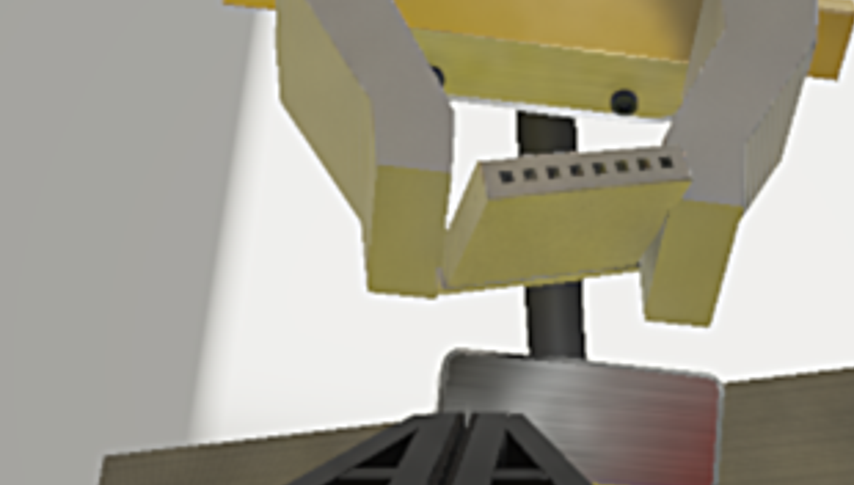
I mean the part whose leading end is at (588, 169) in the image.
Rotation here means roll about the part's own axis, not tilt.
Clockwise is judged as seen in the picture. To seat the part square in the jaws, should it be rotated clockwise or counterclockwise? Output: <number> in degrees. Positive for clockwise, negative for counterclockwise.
18
